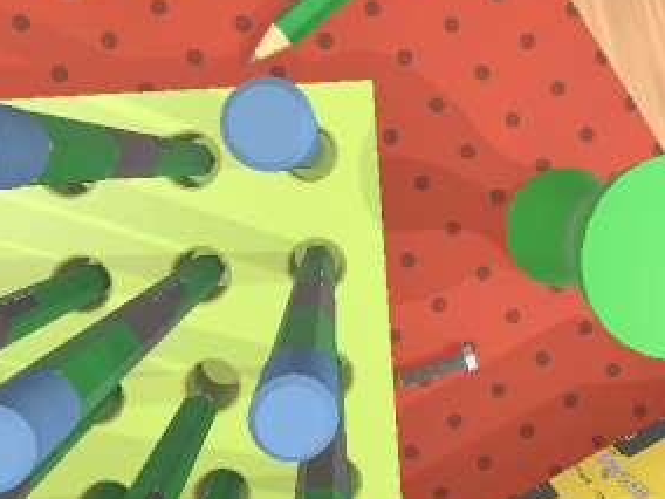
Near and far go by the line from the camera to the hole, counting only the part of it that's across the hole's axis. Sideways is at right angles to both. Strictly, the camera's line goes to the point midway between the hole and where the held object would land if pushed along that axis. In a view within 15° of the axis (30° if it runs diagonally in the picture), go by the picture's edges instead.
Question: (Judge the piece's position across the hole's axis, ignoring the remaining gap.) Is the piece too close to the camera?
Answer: Yes.
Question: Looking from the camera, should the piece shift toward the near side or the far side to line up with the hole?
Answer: Far side
